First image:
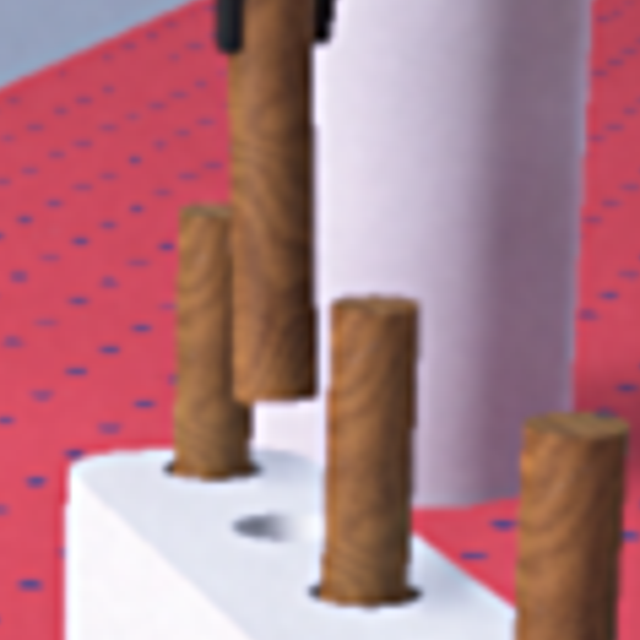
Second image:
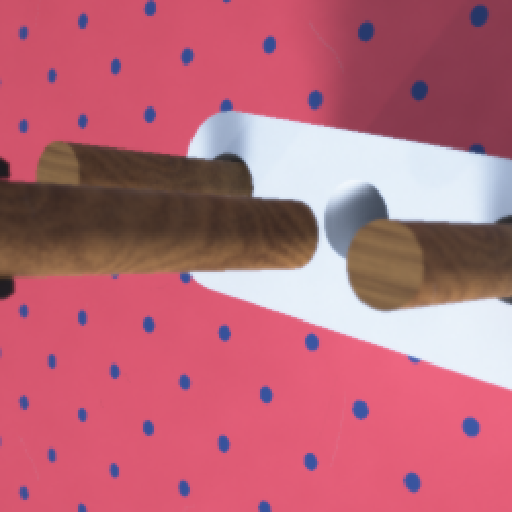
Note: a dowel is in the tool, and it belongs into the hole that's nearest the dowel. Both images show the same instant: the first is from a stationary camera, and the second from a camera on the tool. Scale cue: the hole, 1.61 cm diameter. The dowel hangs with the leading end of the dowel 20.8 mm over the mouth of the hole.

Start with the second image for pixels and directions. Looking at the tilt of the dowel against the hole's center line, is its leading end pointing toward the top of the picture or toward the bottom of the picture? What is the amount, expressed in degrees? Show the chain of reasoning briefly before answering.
Leading end at (294, 234)
50 mm back along its center line: (13, 229)
If it were straight, that would be at (35, 231)
The difference has a component of 1.1 px toward the top of the picture
At about 7.87 px/mm, that's 1.1 / 7.87 = 0.1 mm
Its tail end leans asin(0.1 / 50) = 0° that way
=> 0°
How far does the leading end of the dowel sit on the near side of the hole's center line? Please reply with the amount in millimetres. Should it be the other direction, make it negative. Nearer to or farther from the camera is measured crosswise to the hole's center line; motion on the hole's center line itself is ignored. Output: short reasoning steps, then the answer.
The second image: leading end at (294, 234), hole at (355, 220)
The first image: leading end at (277, 397), hole at (284, 527)
Let g be the gap along the axis, d the offset away from the second image's camera, and s the offset downward in the second image
s ≈ 2.9 mm
In the second image it looks 10.6 mm out along the axis: 0.59 g + 0.81 d - 0.01 s = 10.6
In the first image it looks 19.2 mm out along the axis: 0.96 g + 0.23 d - 0.13 s = 19.2
Solving: g = 20.9 mm, d = -2.1 mm
=> 2.1
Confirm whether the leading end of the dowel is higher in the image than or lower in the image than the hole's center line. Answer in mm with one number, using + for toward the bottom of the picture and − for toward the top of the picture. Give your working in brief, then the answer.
Leading end at (294, 234), hole at (355, 220)
Gap along the axis ≈ 20.8 mm
Pushed straight in, it lands at (362, 235)
Its miss has a component of 14.7 px toward the bottom of the picture
Scale that way ≈ 5.05 px/mm
Offset = 14.7 / 5.05 = 2.9 mm
=> 2.9
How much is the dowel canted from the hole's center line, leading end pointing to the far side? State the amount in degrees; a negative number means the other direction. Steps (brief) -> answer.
Leading end at (294, 234)
50 mm back along its center line: (13, 229)
If it were straight, that would be at (35, 231)
The difference has a component of 23.1 px to the far side
At about 4.72 px/mm, that's 23.1 / 4.72 = 4.9 mm
Its tail end leans asin(4.9 / 50) = 6° that way, so its leading end points to the near side
=> -6
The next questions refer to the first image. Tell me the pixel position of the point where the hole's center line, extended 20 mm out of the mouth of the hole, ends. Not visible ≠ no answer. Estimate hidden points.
(288, 398)
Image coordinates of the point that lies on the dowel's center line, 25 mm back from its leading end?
(274, 229)
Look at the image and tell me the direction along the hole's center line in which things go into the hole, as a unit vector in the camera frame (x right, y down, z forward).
[0.03, 0.95, 0.30]
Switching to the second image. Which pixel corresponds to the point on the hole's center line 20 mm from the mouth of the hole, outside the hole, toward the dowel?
(289, 218)
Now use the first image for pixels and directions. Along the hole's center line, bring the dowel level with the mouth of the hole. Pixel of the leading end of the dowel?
(273, 532)
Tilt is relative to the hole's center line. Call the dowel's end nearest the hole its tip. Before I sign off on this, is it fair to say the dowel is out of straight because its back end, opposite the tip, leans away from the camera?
Yes
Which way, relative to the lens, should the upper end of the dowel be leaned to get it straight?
Toward the lens
